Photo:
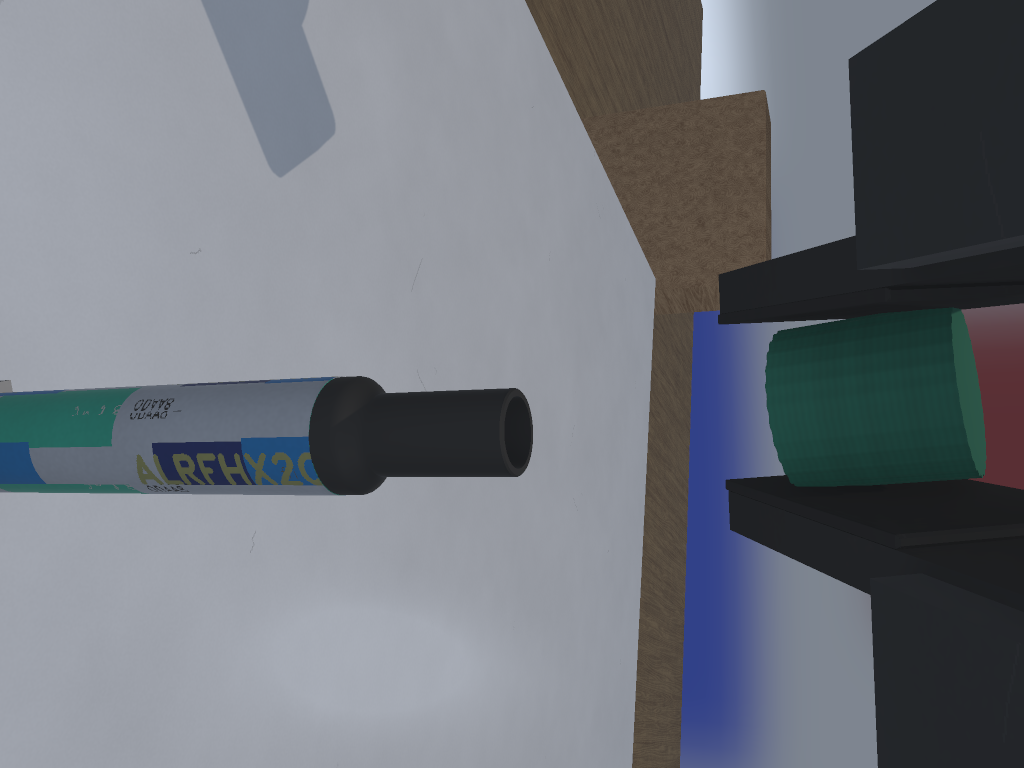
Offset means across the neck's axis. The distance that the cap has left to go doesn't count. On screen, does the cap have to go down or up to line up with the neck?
Down

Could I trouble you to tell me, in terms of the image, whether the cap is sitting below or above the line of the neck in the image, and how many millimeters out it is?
Above, 1.9 mm

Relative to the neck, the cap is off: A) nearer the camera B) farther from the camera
A

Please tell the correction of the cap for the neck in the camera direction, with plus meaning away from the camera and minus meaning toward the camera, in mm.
+8.9 mm

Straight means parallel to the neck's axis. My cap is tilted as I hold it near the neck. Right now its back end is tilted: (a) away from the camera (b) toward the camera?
b

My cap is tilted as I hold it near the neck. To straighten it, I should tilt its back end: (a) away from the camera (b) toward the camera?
a

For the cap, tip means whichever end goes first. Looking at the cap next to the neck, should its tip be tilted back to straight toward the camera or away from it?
Its tip should be tilted back toward the camera.

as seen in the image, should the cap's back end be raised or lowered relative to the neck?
it should be lowered.

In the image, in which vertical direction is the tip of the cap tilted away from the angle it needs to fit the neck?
Down
